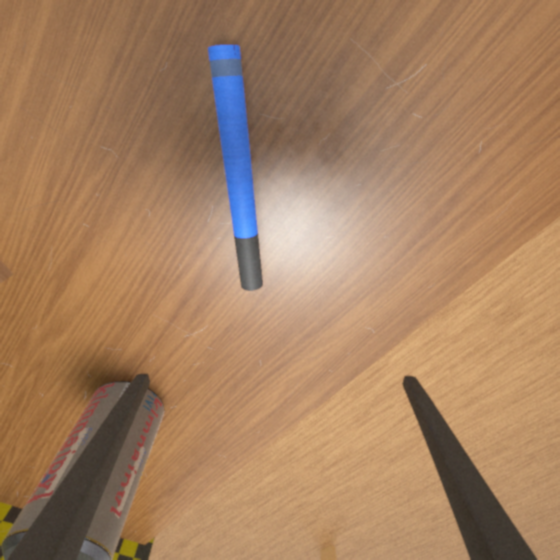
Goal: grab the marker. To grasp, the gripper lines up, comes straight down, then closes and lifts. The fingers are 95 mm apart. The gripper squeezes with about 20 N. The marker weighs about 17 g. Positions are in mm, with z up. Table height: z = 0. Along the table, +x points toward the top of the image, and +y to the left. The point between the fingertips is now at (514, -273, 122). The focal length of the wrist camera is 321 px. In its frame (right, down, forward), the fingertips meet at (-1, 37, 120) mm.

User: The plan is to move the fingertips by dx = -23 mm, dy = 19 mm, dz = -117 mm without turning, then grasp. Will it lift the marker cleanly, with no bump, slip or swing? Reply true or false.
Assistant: true

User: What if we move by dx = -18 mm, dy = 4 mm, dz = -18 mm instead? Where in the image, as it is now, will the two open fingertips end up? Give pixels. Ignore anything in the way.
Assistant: (163, 375) and (374, 377)

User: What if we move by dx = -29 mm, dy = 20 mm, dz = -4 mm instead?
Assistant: (120, 420) and (341, 421)
